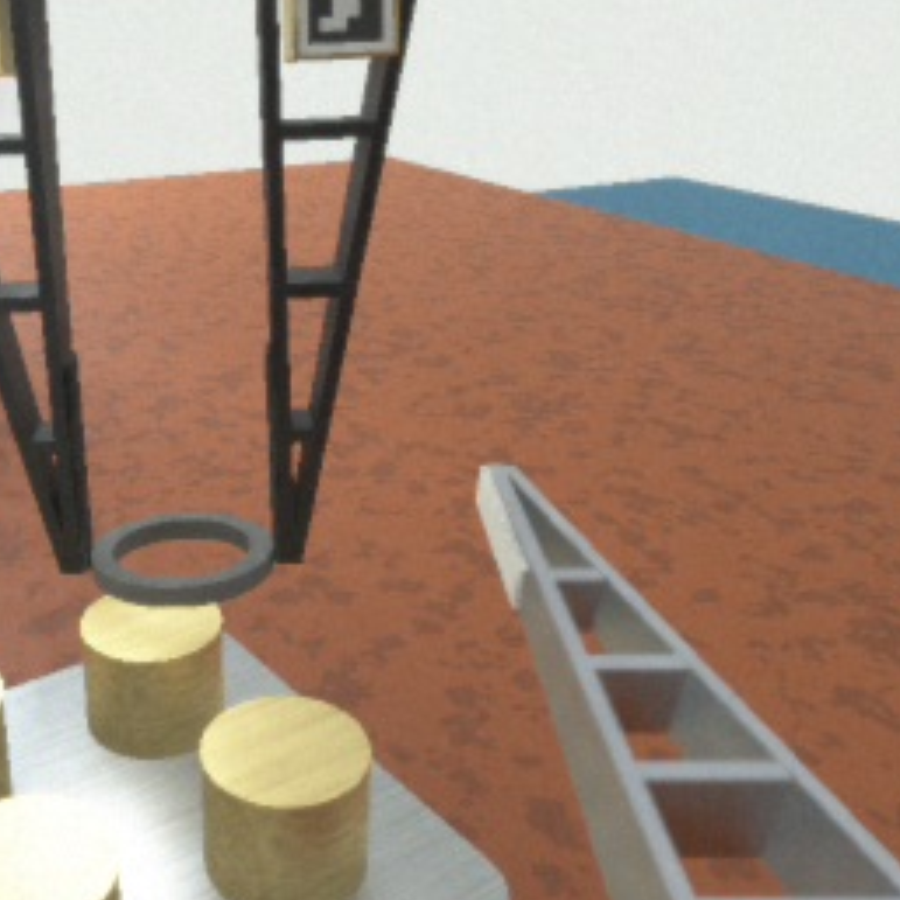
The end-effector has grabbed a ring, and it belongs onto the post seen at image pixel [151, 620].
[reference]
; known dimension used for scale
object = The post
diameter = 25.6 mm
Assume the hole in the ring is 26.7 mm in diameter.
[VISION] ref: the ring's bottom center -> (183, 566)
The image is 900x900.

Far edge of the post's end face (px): (150, 584)
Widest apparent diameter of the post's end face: 141 px
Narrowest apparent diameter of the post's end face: 76 px
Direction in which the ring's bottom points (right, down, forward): [0.05, 0.97, 0.25]
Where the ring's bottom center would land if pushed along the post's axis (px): (183, 578)
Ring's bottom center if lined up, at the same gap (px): (150, 608)
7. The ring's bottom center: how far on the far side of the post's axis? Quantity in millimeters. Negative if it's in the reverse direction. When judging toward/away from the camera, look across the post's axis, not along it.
+14.5
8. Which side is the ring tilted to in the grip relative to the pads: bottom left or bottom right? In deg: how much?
Hard to tell from this view: probably between 13° left and 25° right. A closer look or another angle would help.
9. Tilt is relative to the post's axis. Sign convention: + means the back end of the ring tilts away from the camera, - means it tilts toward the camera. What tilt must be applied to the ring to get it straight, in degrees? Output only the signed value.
-4
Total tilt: 5°
